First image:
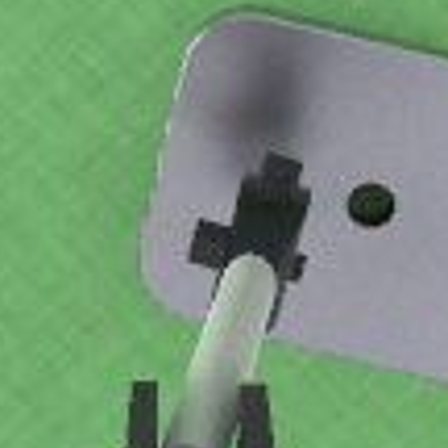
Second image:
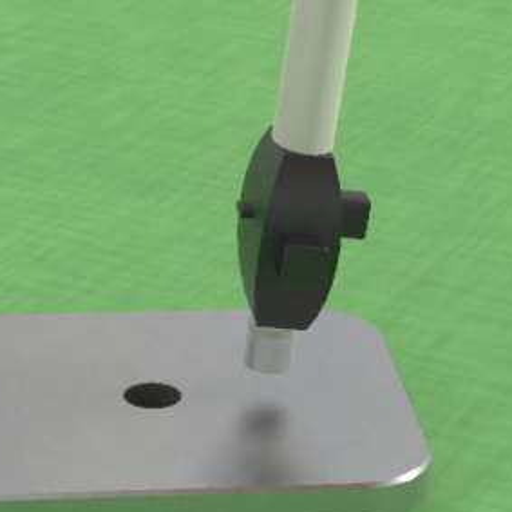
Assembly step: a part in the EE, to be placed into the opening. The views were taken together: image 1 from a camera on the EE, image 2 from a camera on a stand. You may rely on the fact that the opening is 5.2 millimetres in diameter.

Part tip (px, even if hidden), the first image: (278, 195)
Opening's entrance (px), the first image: (371, 205)
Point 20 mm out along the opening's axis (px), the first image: (379, 290)
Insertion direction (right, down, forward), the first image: [0.07, -0.29, 0.95]
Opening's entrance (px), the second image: (152, 395)
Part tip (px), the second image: (265, 364)
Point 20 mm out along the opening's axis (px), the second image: (155, 193)
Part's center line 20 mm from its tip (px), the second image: (299, 158)
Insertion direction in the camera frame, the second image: [-0.02, 0.88, 0.47]
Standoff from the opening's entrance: 2.8 mm
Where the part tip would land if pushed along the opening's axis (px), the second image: (264, 391)
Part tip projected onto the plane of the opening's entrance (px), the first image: (278, 184)
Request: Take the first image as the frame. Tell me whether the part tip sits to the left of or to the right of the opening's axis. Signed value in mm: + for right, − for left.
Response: -10.2
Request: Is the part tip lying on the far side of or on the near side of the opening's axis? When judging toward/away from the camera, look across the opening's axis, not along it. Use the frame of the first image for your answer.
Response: Near side
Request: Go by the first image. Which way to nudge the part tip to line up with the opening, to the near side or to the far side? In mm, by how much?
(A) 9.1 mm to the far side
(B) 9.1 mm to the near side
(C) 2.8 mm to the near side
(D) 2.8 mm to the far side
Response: D
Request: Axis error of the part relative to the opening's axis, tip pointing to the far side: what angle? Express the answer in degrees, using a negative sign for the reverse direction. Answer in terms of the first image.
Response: 0
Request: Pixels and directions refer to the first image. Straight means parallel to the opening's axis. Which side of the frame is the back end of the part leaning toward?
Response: Left
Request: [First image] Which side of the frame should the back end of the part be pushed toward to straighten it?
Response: Right
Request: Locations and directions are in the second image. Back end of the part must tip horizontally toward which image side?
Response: Left
